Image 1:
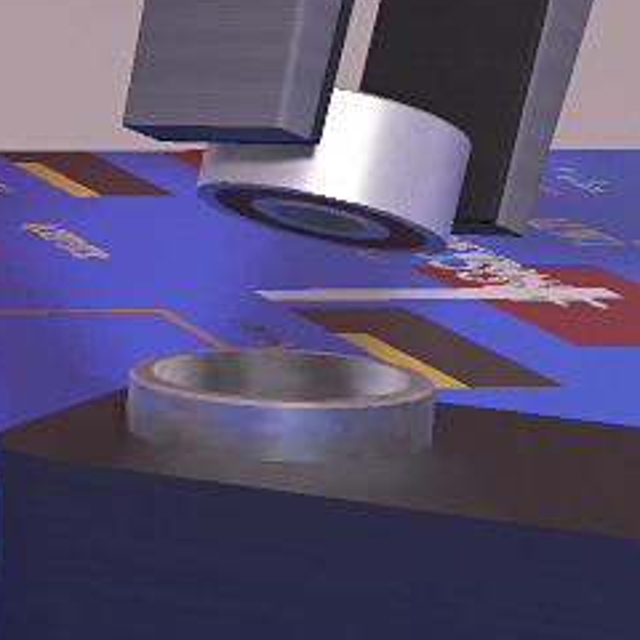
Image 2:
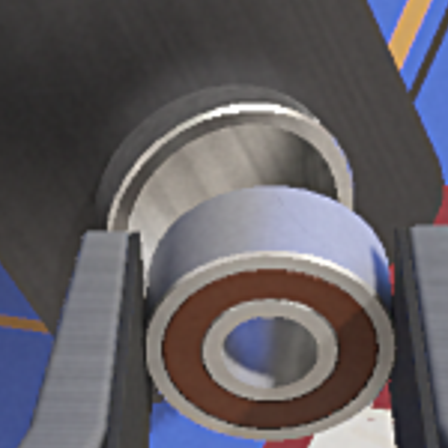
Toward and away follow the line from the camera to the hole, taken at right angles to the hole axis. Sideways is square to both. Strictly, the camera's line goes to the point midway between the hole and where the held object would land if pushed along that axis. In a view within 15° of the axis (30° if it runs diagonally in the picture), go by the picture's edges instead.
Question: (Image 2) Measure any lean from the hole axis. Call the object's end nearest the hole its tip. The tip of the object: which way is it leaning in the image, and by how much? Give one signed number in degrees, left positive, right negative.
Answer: -21°

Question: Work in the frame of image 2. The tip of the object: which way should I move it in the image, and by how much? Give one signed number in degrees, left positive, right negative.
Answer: 21°

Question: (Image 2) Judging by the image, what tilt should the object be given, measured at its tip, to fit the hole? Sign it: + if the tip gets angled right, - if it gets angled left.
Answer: -21°

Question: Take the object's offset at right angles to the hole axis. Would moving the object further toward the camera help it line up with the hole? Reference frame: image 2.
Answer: No
